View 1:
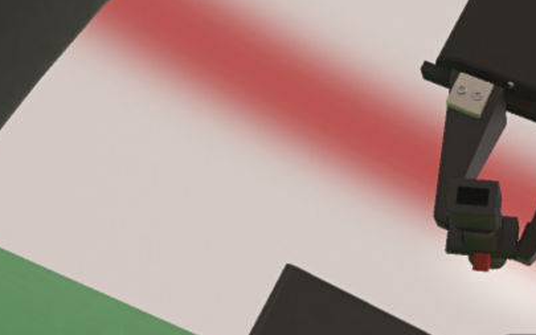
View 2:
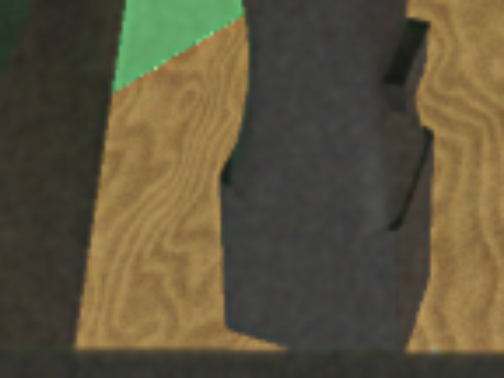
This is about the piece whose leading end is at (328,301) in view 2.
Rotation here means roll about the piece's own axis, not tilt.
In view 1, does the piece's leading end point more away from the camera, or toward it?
toward
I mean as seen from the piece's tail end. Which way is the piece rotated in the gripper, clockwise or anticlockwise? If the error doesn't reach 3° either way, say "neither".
clockwise
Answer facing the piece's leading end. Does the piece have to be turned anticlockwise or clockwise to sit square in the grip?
clockwise
